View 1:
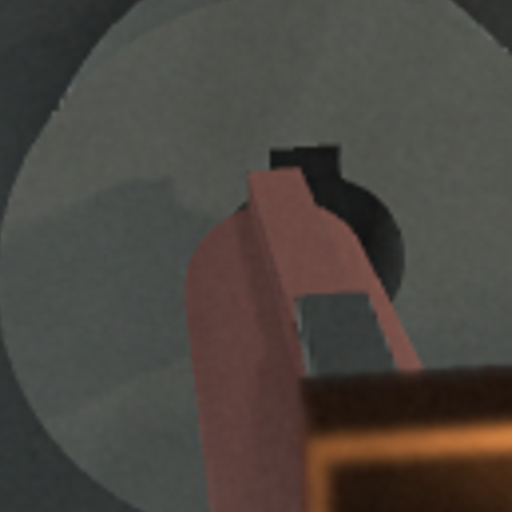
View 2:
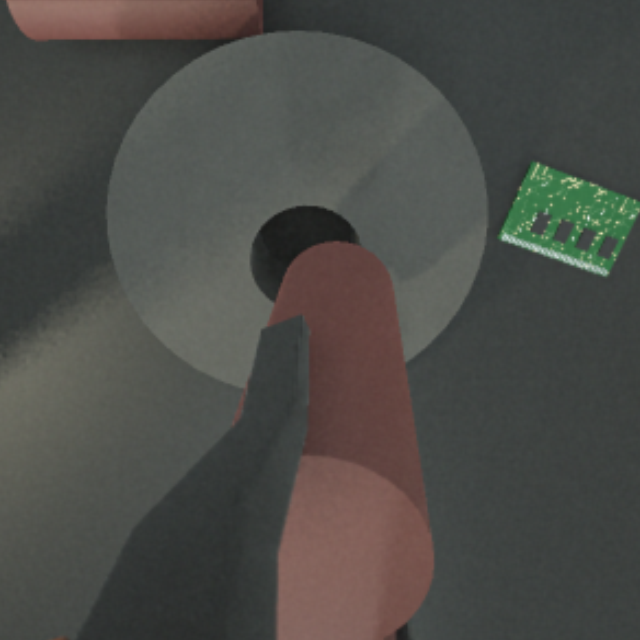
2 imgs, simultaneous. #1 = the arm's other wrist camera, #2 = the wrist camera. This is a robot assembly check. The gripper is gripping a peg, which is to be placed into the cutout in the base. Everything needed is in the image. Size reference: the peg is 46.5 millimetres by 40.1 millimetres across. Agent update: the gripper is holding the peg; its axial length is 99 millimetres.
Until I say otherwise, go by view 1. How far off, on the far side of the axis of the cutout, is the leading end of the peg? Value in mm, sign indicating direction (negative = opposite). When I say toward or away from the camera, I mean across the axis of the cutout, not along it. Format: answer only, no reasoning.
-7.5
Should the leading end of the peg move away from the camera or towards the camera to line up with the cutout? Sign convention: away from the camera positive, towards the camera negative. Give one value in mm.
7.5
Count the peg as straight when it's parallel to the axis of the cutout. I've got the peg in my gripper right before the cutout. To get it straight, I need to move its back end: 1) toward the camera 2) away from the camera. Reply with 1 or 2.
1
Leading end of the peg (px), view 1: (276,289)
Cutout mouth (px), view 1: (309,267)
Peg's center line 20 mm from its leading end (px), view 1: (290,336)
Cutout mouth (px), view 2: (307,260)
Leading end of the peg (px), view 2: (337,294)
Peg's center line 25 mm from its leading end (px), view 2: (334,330)
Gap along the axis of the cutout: 25.7 mm
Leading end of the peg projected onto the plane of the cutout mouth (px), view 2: (333,266)
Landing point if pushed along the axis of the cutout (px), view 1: (273,243)
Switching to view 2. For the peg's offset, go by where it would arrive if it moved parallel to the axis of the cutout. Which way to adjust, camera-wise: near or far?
Near.
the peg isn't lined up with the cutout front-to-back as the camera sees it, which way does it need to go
forward, toward the camera
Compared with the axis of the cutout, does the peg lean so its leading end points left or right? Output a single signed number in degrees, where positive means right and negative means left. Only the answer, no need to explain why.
6.3
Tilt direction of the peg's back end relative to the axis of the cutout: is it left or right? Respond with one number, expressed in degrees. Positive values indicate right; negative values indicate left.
-6.3
